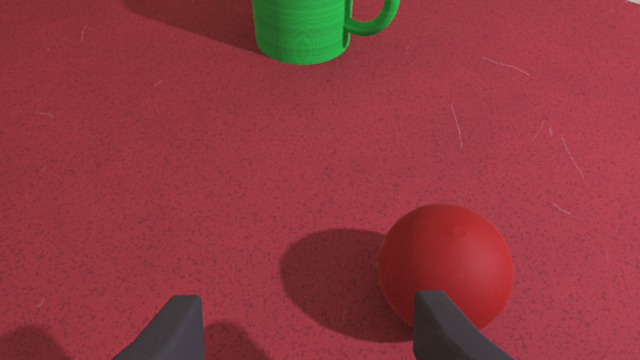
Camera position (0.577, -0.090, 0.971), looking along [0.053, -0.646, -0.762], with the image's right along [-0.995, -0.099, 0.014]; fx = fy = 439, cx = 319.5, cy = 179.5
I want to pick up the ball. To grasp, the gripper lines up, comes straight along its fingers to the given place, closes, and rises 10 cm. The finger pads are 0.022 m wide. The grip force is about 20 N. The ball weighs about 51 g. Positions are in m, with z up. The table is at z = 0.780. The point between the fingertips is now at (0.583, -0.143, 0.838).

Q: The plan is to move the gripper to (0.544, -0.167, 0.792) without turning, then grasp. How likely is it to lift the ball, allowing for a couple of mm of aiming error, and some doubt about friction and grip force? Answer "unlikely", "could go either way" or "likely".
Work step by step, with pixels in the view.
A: Open fingertips: (333, 324) and (487, 321)
Their height above the table: 0.012 m
Way in: a finger hits the ball at (502, 311).
Answer: unlikely

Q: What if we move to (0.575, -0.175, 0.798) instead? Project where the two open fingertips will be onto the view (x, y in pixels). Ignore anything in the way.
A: (261, 292) and (414, 289)
